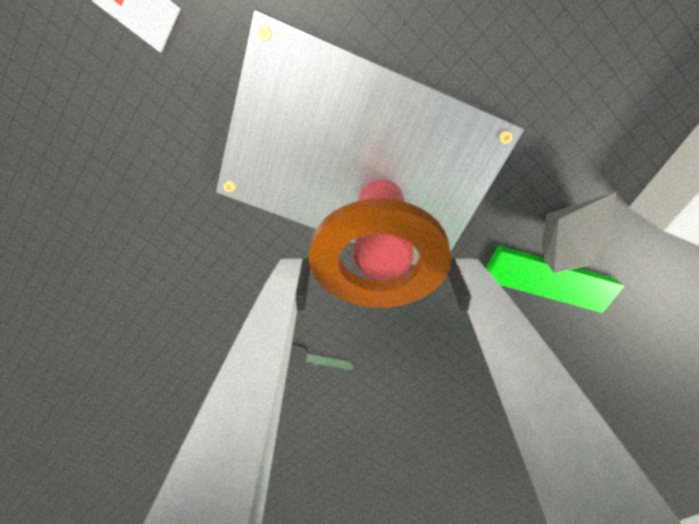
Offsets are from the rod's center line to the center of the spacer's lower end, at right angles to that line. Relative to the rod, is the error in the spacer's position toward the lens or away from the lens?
Toward the lens
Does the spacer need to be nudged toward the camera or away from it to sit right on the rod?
Away from it
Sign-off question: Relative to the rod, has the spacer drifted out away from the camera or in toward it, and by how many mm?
In toward the camera, 10 mm
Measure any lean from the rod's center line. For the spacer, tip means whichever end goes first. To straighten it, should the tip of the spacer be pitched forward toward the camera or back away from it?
The tip should be pitched back away from the camera.
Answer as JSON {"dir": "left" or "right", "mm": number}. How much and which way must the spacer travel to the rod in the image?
{"dir": "right", "mm": 1}
